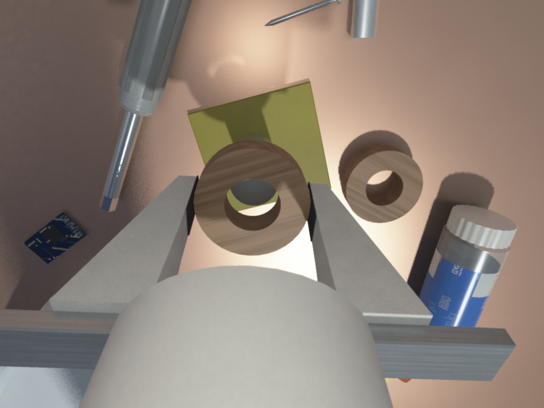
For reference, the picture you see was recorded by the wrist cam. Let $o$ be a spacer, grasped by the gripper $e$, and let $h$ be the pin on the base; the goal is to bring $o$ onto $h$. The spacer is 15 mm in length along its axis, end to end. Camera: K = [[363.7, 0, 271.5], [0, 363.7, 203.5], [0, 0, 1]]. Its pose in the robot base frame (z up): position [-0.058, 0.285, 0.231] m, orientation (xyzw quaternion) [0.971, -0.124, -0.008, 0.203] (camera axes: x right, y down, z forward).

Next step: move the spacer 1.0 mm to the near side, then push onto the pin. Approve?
Yes. It's already straight, so go ahead.

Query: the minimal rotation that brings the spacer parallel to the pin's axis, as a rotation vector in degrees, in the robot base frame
[0, -1, 0]

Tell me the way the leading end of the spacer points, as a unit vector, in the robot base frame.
[-0.01, 0.00, -1.00]

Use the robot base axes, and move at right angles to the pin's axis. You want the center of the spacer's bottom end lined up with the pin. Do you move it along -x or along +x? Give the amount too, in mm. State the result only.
+x, 0.6 mm

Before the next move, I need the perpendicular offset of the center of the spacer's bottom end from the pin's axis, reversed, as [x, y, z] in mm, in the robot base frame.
[0.6, 0.9, 0.0]
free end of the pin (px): [253, 183]
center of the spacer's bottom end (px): [252, 192]
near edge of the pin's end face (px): [254, 160]
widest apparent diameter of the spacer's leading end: 107 px
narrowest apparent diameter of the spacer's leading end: 99 px
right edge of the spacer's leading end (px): [305, 194]
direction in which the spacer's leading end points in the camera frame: [-0.05, -0.40, 0.92]
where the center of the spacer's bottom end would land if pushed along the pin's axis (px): [252, 185]
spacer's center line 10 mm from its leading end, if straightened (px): [252, 201]
